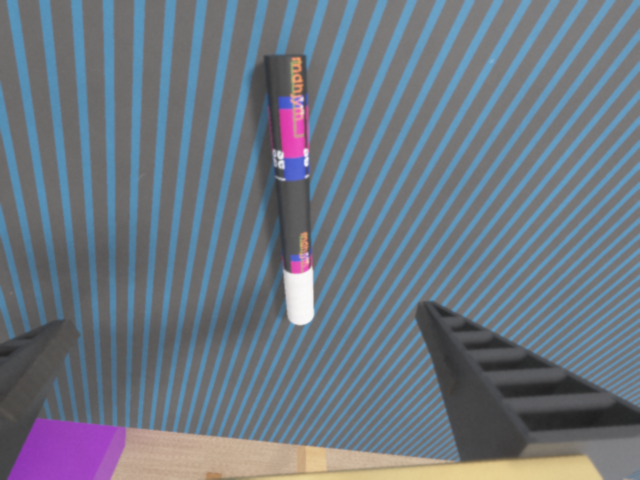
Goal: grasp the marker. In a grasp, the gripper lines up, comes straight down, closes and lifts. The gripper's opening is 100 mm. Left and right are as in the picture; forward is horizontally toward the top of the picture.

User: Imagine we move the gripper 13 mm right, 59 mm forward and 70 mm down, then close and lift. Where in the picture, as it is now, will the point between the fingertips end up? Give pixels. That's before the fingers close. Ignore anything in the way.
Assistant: (290, 69)

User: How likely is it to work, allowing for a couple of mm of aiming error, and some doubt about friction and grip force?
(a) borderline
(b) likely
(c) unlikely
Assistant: a
